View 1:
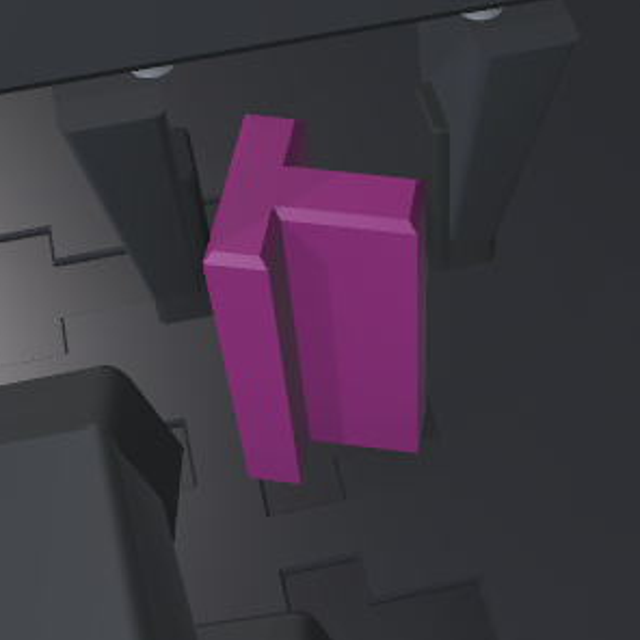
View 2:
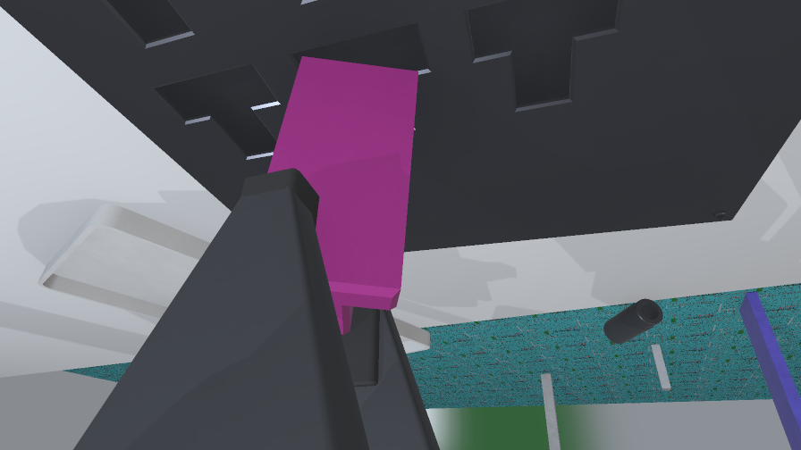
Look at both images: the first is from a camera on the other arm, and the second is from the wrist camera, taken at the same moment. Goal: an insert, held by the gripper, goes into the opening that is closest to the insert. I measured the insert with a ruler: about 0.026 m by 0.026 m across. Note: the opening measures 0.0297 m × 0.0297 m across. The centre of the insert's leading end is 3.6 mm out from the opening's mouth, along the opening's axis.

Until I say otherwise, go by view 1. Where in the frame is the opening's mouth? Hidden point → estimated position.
(340,421)

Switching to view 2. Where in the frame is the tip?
(360,104)

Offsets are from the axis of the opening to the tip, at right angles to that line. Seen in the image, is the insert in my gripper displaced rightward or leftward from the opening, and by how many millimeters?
Leftward, 2.8 mm

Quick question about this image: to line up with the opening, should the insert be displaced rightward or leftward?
It should be displaced rightward.

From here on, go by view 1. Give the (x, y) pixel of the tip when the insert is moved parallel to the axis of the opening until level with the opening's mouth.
(344,436)

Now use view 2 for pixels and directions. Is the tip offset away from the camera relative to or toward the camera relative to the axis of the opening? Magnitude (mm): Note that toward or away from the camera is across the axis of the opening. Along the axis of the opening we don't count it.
away, 1.4 mm

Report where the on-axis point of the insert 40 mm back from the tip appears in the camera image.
(336,243)

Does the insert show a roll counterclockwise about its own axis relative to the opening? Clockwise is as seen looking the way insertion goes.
no

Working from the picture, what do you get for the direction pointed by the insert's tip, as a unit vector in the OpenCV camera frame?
[0.08, -0.86, 0.50]

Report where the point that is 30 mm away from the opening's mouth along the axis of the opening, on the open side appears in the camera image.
(362,187)

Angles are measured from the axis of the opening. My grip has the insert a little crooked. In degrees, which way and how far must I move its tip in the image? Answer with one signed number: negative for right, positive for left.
2°

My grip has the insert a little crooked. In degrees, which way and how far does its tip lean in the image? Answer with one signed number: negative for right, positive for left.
-2°

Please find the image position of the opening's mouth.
(373,91)

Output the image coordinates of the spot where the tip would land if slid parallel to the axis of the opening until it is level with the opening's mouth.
(361,94)

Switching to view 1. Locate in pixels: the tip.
(343,423)

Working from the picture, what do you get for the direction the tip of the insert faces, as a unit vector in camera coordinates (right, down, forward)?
[0.02, 0.49, 0.87]

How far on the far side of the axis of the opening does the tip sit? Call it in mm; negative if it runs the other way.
-3.1

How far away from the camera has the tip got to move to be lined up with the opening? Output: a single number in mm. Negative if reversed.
3.1
